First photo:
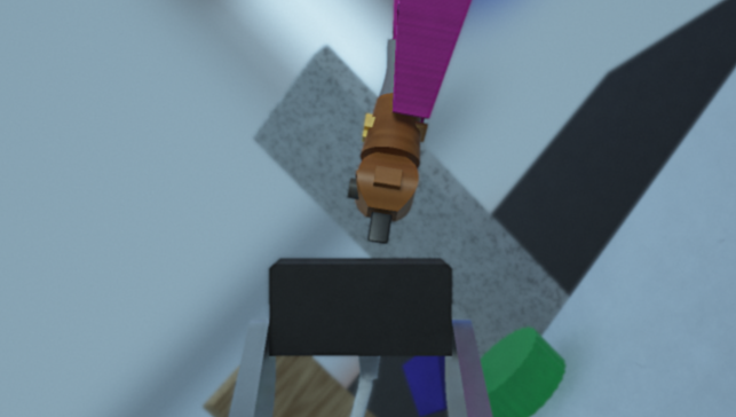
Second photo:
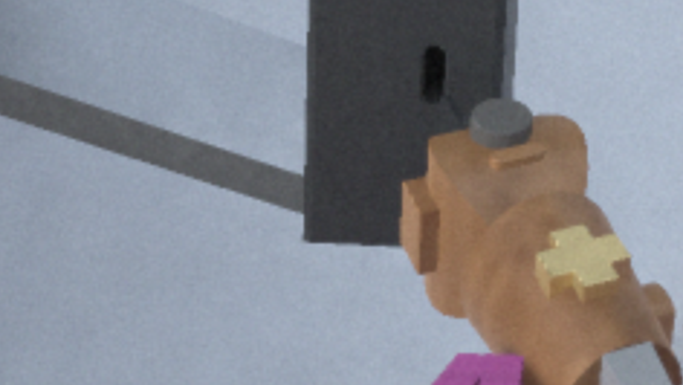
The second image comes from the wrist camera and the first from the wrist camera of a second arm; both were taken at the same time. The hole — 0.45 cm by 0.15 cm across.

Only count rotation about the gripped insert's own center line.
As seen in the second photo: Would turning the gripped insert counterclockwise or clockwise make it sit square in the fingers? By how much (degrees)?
counterclockwise, 1°
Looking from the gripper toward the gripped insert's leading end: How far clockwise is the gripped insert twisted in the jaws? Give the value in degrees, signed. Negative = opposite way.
+1
